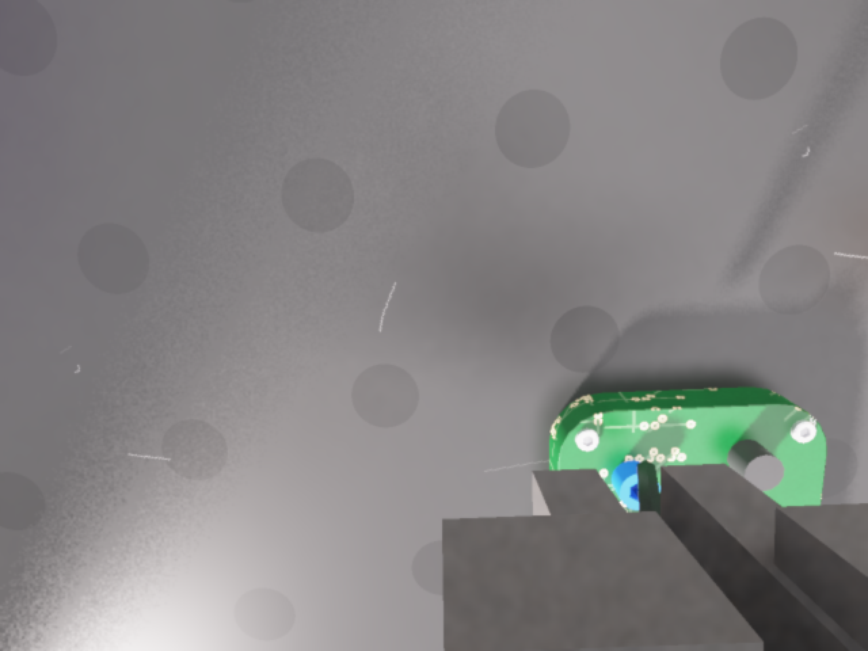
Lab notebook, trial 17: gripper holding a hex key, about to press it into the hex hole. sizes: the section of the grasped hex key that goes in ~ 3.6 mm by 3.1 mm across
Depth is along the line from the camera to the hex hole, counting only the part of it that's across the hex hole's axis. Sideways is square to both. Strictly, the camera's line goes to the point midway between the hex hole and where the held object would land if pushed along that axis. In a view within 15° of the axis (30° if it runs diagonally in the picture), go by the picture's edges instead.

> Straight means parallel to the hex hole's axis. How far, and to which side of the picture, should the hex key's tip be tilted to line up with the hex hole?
7° to the left
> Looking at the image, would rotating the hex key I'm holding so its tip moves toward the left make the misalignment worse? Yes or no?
No
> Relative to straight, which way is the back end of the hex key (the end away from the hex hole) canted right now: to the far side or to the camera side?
Camera side
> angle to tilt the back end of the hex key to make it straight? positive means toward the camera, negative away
-21°
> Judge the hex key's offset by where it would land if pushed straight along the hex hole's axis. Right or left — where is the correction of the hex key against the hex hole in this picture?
Left
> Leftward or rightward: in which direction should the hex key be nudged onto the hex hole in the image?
Leftward
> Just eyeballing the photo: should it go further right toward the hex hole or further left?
It should go further left.
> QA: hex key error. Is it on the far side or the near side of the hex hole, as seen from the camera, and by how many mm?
Near side, 5.2 mm
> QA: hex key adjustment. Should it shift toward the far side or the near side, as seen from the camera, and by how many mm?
Far side, 5.2 mm
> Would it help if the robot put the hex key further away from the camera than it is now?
Yes
